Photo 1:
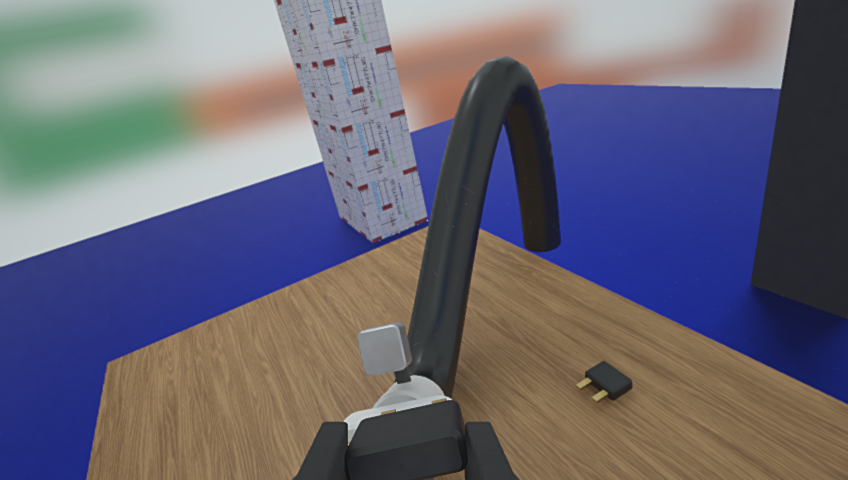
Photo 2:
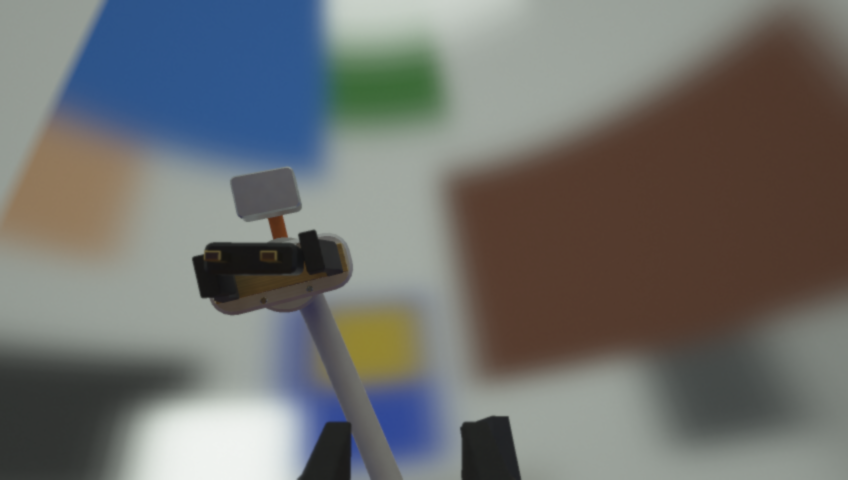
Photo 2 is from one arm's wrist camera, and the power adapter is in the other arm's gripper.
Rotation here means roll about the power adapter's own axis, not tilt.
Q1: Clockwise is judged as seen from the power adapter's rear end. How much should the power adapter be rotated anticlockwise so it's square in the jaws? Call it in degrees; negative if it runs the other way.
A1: -14
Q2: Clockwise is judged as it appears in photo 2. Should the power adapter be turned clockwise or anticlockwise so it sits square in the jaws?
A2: anticlockwise
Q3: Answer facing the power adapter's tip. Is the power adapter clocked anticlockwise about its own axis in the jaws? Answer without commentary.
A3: no
